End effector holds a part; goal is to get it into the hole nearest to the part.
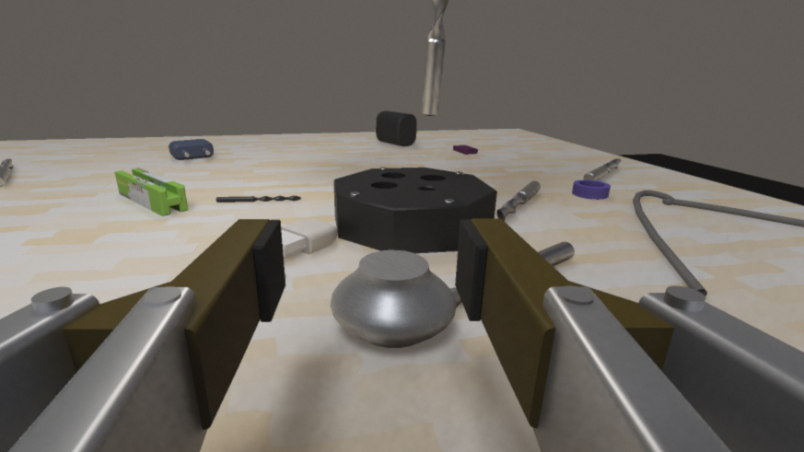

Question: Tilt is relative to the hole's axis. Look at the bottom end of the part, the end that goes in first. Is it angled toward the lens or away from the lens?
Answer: away
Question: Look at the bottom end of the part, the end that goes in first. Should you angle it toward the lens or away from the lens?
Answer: toward
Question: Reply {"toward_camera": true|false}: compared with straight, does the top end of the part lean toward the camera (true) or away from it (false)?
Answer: {"toward_camera": true}
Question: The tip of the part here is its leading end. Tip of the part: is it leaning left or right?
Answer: Left.
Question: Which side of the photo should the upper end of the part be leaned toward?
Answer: The left.
